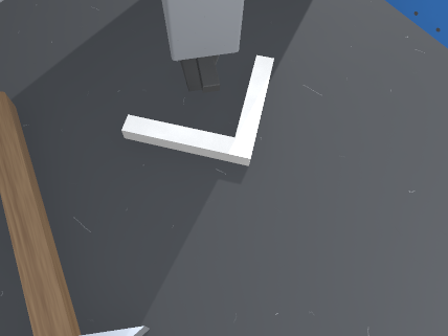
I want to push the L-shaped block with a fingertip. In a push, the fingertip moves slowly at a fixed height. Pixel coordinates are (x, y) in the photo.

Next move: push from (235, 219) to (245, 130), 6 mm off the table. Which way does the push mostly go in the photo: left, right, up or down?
up

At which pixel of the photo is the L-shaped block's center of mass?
(219, 121)

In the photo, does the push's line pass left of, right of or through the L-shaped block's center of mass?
Right of it

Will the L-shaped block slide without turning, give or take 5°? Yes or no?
No
